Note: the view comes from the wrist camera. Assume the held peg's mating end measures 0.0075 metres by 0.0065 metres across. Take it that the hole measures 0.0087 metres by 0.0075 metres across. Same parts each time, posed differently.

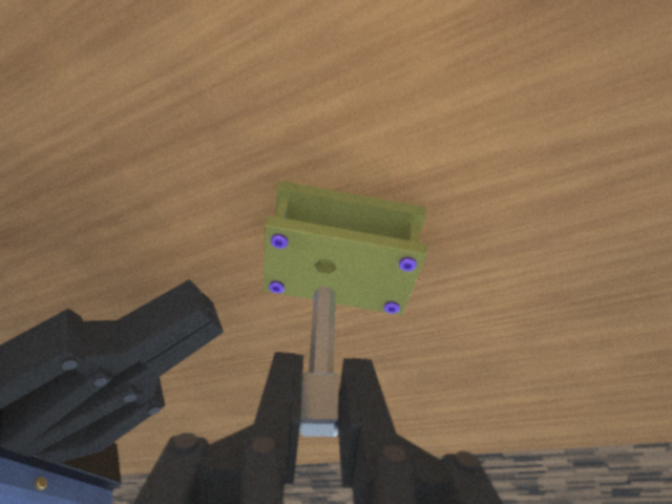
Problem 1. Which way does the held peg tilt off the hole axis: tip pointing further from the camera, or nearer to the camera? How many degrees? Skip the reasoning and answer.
0°

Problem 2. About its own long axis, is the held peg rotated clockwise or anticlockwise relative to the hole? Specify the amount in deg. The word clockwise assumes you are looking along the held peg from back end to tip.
anticlockwise, 8°

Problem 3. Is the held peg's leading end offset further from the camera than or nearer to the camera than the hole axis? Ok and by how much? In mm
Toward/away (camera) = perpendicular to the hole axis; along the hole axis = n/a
nearer, 0.7 mm
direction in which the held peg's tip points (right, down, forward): [0.02, -0.73, 0.68]

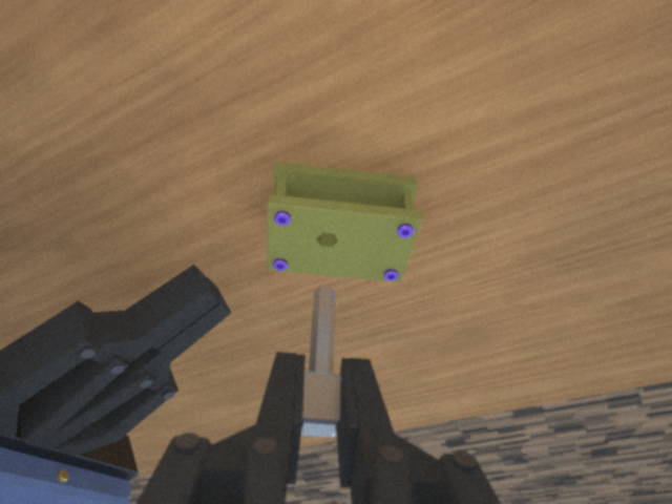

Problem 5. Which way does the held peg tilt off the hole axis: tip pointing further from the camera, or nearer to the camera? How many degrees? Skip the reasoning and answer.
0°

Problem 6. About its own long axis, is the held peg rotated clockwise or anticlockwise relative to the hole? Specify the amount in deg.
0°

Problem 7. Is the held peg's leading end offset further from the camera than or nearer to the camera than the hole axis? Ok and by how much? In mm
0.0 mm
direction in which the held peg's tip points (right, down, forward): [0.02, -0.73, 0.68]

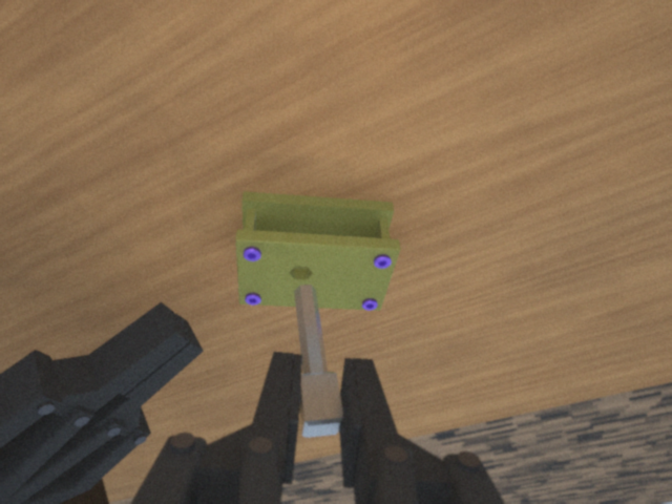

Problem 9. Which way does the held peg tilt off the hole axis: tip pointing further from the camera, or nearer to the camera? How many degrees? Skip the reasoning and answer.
nearer, 1°

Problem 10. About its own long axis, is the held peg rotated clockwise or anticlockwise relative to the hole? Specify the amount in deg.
0°

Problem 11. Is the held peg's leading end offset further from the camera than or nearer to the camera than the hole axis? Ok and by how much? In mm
nearer, 3.5 mm
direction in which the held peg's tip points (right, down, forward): [-0.15, -0.75, 0.64]

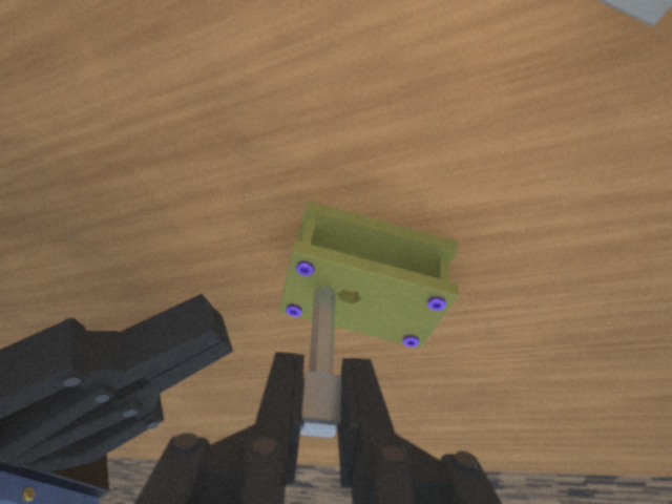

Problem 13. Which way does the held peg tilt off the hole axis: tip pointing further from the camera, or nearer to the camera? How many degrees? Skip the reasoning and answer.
further, 2°

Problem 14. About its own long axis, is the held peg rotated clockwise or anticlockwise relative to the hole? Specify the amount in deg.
anticlockwise, 2°

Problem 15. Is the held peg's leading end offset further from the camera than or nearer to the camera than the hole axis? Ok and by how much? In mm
nearer, 1.0 mm
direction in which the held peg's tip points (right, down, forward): [0.02, -0.73, 0.68]
